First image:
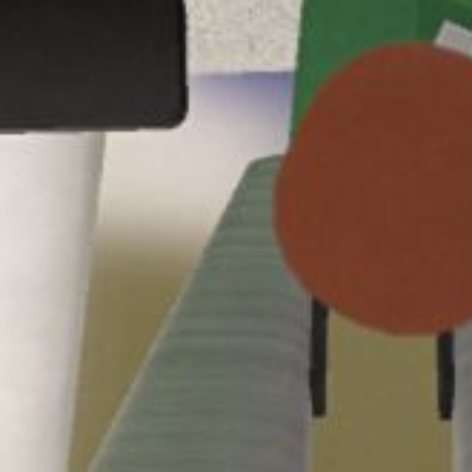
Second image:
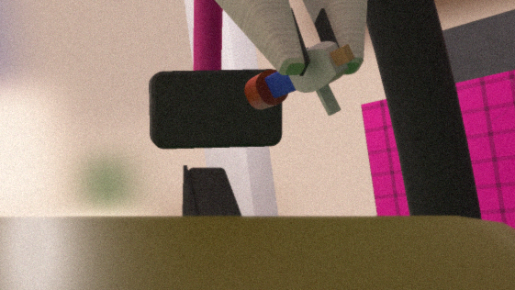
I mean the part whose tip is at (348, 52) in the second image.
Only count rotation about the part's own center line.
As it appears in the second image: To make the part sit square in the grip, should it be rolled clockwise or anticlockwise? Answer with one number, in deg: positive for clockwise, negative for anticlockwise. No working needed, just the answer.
+26
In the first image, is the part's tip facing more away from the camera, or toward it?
Away
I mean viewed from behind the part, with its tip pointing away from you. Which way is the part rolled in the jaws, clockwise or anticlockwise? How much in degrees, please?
26° clockwise
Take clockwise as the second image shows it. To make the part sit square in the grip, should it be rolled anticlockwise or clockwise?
Clockwise
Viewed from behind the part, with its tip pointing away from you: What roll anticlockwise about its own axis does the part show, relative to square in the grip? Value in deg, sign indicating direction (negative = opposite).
-26
